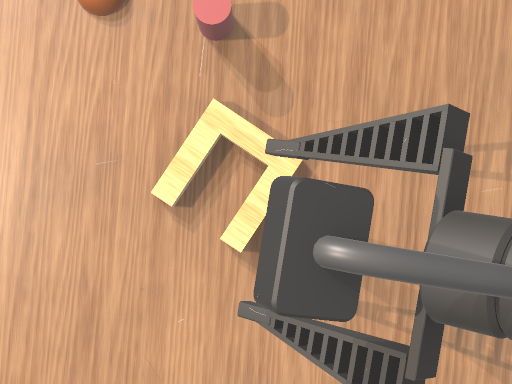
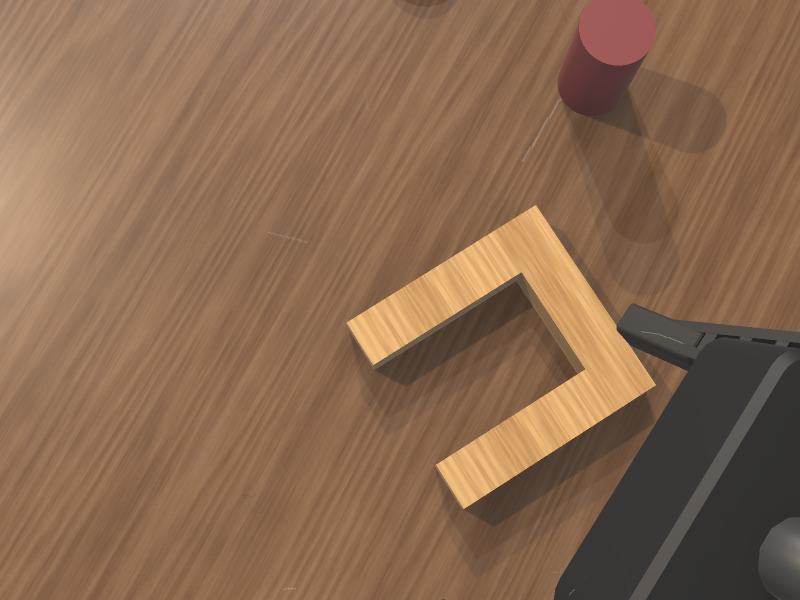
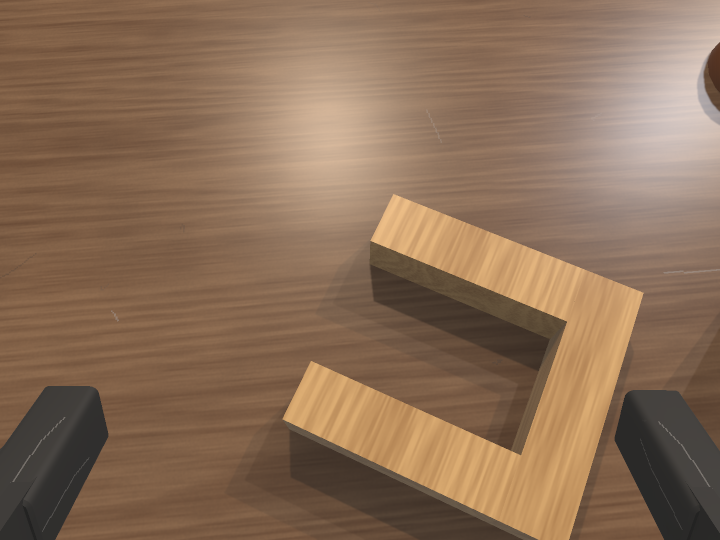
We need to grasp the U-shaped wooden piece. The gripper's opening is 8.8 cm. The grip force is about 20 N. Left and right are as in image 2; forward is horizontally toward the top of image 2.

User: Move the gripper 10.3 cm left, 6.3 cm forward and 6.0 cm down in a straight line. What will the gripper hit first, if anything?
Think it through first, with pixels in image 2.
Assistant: Path of the gripper's tip: (538, 468) to (210, 282)
Height above the table: 7.2 cm to 1.3 cm
Nothing is in the way.
Answer: Nothing
